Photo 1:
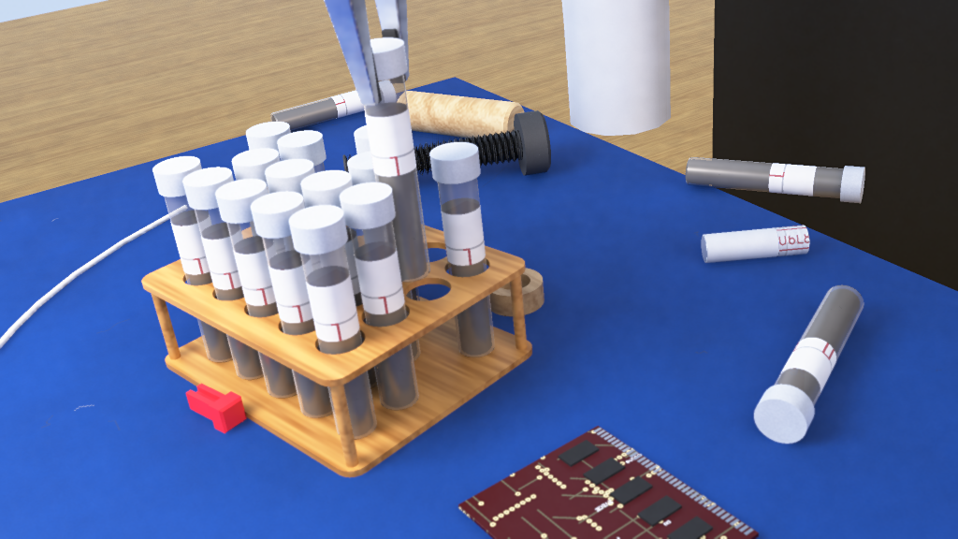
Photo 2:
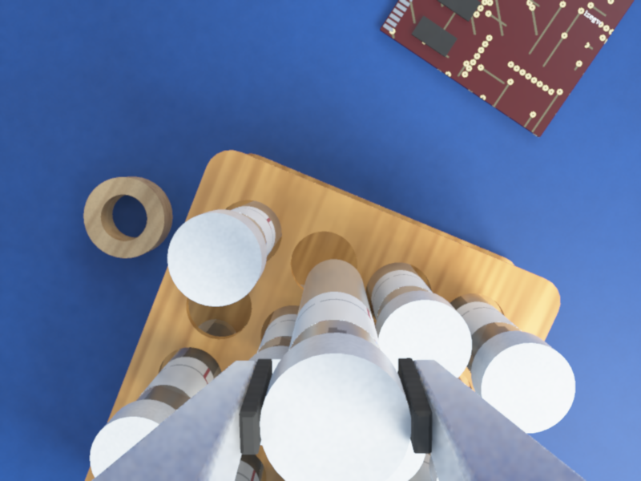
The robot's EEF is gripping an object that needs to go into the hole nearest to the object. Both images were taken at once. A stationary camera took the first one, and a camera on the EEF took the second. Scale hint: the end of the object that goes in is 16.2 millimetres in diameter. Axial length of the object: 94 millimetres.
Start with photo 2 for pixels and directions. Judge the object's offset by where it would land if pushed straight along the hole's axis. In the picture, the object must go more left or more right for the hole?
More left
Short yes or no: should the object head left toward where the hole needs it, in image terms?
Yes
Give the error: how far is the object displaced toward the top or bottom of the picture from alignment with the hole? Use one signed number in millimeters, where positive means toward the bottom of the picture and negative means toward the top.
+5.2 mm
